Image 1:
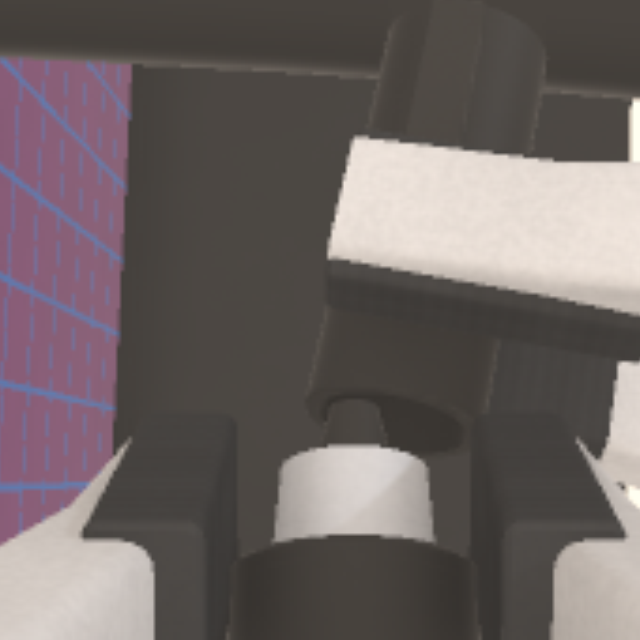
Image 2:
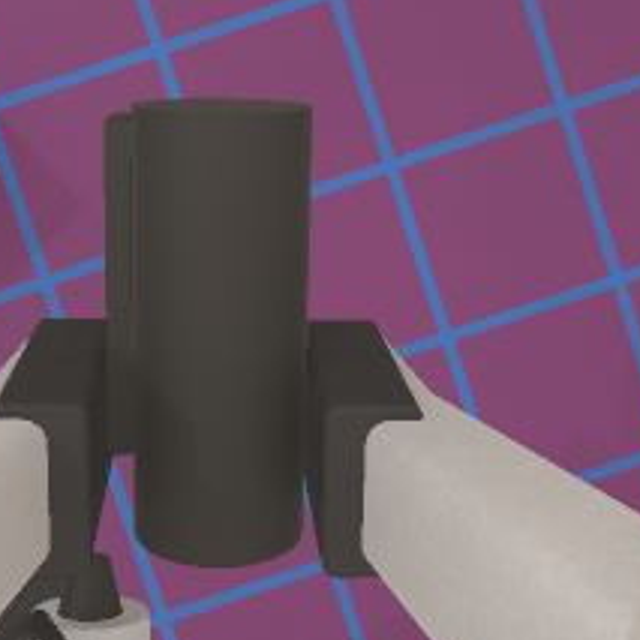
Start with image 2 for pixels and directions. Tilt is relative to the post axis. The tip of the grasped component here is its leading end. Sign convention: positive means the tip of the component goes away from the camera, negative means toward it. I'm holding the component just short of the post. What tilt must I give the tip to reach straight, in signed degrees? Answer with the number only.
-11.0
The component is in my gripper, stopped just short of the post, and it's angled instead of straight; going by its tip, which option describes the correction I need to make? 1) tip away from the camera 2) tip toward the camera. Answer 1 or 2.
2
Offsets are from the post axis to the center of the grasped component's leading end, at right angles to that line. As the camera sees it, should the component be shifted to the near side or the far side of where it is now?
the far side
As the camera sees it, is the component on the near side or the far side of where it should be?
the near side
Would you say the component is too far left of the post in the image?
No
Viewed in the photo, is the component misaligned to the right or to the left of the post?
Right
